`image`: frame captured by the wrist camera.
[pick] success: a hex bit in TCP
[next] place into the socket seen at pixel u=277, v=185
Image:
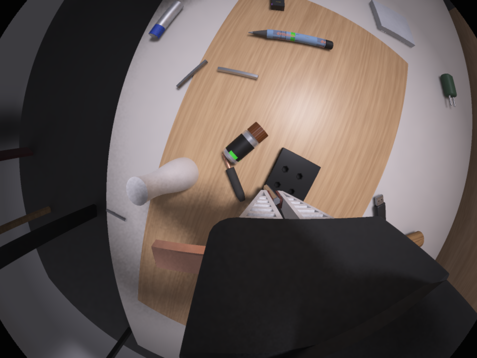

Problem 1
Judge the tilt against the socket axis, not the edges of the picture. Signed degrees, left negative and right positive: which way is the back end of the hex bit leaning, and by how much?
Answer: +7°

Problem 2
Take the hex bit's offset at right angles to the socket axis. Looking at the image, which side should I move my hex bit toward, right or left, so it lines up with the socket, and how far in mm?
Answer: Right, 12.4 mm

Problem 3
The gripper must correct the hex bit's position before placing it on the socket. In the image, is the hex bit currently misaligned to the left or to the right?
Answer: To the left

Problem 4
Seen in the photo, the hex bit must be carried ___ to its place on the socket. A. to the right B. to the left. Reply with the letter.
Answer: A
